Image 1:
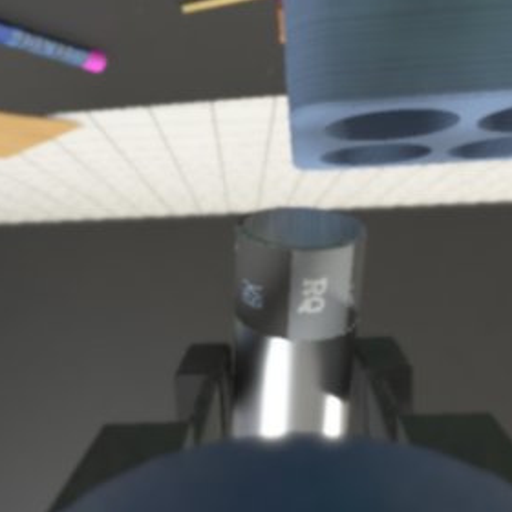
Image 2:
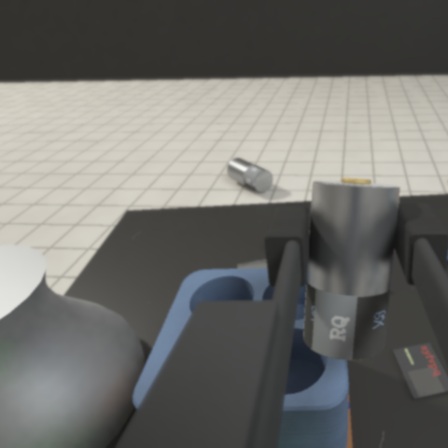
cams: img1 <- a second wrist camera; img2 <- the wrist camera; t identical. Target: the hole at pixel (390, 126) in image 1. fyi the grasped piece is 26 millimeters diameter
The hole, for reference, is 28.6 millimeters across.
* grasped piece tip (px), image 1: (301, 225)
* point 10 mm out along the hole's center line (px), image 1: (392, 173)
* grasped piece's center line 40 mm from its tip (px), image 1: (291, 393)
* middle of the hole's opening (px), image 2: (289, 358)
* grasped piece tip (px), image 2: (343, 339)
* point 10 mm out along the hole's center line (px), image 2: (286, 340)
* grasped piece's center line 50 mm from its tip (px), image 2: (356, 183)
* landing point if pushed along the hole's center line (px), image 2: (343, 378)
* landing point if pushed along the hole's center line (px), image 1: (296, 122)

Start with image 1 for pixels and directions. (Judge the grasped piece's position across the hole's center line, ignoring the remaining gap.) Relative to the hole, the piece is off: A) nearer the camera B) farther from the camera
A

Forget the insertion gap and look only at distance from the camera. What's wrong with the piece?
Too close to the camera.

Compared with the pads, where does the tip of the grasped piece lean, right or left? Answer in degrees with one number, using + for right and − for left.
+5.1

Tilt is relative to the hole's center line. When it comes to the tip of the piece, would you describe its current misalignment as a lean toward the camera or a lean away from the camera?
Toward

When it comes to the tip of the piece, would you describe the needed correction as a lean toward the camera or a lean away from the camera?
Away

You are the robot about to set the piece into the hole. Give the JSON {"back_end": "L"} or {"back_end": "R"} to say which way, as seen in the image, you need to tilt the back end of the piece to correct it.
{"back_end": "R"}

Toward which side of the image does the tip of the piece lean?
Right

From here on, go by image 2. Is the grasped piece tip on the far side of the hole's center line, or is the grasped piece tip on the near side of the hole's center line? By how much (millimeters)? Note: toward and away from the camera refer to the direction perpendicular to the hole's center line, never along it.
near side, 10.0 mm

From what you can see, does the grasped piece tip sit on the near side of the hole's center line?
yes
